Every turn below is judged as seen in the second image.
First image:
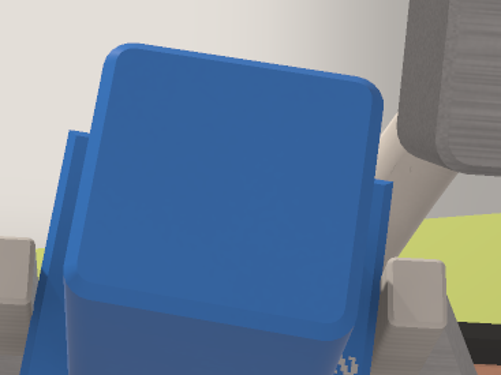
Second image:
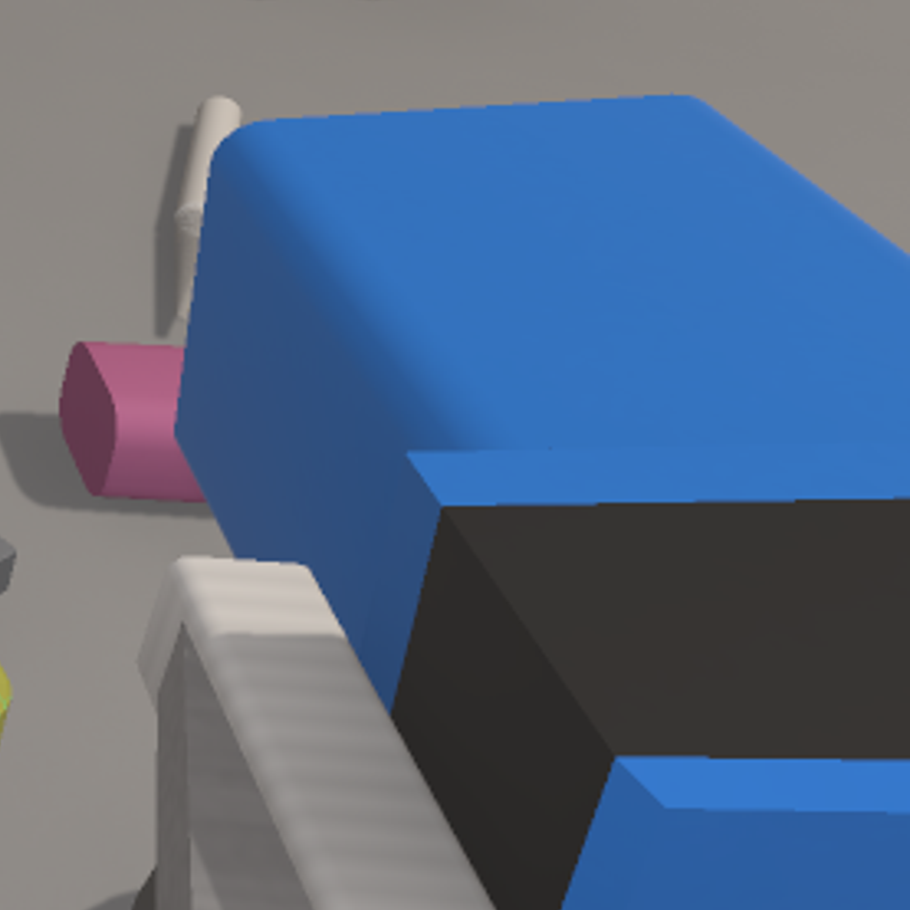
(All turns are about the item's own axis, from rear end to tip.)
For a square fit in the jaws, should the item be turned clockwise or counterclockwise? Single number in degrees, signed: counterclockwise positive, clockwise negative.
-7
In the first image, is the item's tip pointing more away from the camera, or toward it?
toward
